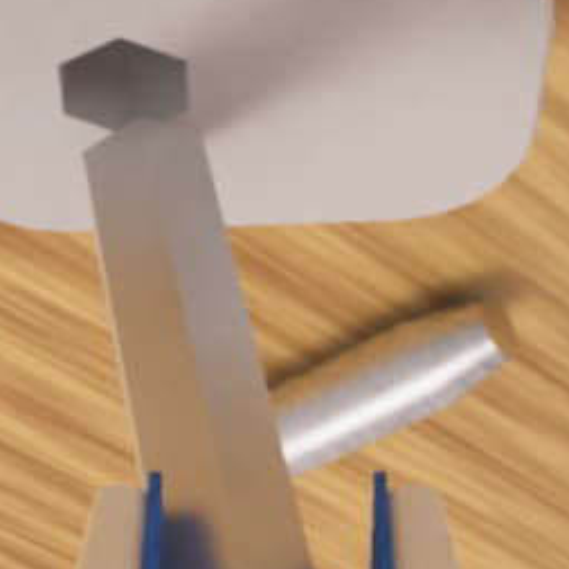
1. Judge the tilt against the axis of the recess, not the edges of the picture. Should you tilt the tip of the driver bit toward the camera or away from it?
toward

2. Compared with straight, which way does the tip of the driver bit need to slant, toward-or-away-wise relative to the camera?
Toward the camera

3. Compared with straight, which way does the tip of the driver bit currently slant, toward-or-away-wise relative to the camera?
Away from the camera

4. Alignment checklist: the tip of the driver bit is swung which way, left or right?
left

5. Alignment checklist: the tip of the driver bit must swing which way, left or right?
right

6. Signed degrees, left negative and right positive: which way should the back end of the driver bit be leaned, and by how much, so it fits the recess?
-8°

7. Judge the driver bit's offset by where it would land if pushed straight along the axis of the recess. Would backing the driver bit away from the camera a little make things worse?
Yes

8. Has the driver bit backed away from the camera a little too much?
Yes

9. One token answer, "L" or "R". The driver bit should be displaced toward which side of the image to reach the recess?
L
